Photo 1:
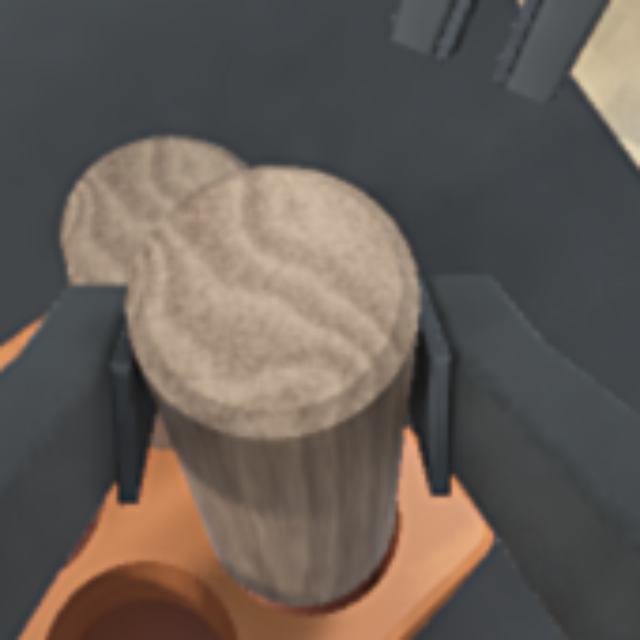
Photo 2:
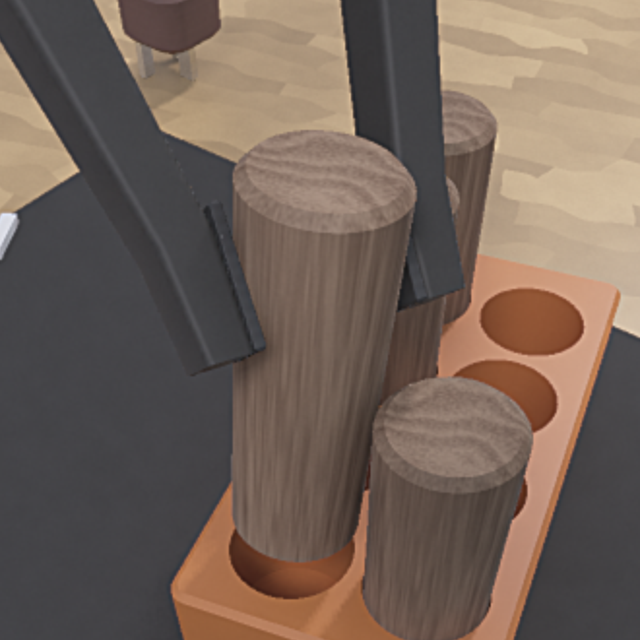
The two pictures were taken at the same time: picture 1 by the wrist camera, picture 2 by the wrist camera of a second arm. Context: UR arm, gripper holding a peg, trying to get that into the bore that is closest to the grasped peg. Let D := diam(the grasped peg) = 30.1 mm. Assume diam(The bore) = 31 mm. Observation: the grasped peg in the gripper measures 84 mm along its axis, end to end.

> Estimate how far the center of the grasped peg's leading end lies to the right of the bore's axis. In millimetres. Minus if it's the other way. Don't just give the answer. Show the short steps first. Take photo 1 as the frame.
Tip at (300, 507), bore at (307, 515)
Gap along the axis ≈ 9.0 mm
Pushed straight in, it lands at (296, 522)
Its miss has a component of 10.7 px left
Scale that way ≈ 6.05 px/mm
Offset = 10.7 / 6.05 = 1.8 mm
=> -1.8
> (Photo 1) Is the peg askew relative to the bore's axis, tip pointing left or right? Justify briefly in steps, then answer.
Tip at (300, 507)
50 mm back along its center line: (286, 399)
If it were straight, that would be at (327, 398)
The difference has a component of 40.8 px left
At about 8.02 px/mm, that's 40.8 / 8.02 = 5.1 mm
Its top leans asin(5.1 / 50) = 6° that way, so its tip points right
=> Right
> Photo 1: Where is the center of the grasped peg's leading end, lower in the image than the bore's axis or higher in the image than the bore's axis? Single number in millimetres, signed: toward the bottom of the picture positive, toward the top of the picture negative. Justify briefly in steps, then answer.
Tip at (300, 507), bore at (307, 515)
Gap along the axis ≈ 9.0 mm
Pushed straight in, it lands at (296, 522)
Its miss has a component of 6.4 px toward the bottom of the picture
Scale that way ≈ 6.24 px/mm
Offset = 6.4 / 6.24 = 1.0 mm
=> 1.0
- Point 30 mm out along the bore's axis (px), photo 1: (322, 460)
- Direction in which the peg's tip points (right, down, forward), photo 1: [0.05, 0.56, 0.83]
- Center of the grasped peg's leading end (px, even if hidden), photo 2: (295, 518)
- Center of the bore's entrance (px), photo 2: (291, 547)
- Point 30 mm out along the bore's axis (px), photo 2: (287, 462)
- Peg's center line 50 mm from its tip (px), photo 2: (310, 343)
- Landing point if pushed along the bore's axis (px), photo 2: (296, 541)
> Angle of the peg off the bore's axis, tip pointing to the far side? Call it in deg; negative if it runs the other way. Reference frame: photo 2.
-3
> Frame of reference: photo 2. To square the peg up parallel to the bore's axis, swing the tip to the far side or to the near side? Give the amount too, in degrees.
Far side, 3 degrees
